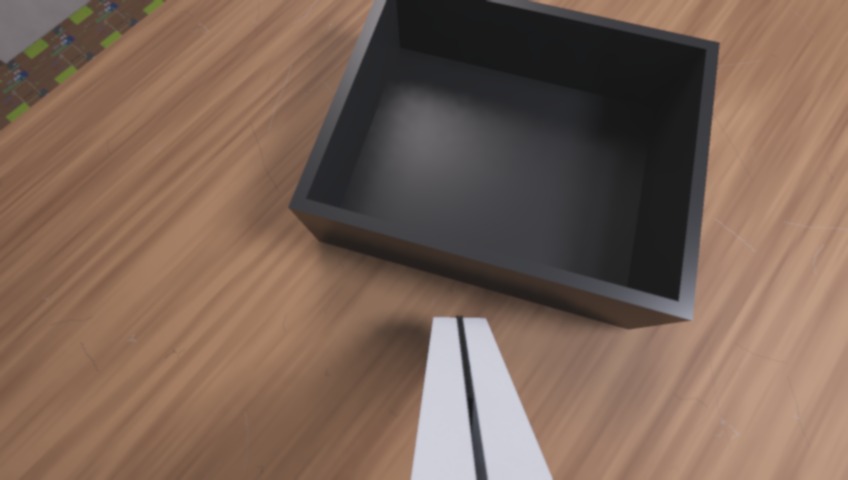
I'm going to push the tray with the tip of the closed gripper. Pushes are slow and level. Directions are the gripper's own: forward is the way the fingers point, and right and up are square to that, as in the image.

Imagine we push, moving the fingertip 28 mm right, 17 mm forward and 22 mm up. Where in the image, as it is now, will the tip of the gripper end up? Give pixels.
(543, 248)

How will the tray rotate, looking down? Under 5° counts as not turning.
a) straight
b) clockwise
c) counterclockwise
c
